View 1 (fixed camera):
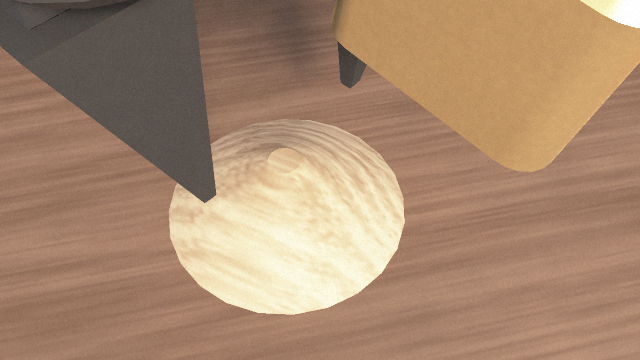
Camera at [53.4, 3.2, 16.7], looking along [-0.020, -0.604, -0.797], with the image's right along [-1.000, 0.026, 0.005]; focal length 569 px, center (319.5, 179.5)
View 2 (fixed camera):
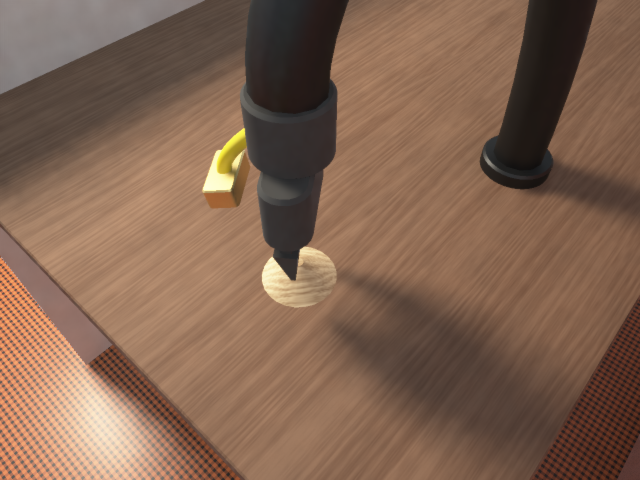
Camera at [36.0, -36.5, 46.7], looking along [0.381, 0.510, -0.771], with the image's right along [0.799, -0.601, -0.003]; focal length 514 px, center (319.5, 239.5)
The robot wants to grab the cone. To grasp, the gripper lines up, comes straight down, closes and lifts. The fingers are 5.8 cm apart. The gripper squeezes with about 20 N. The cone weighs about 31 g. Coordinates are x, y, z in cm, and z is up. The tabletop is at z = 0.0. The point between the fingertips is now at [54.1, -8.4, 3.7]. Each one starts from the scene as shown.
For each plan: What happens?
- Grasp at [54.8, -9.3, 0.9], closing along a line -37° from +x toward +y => A finger hits the cone on the way in.
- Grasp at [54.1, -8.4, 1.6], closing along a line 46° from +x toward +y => It slips out of the fingers as they lift.
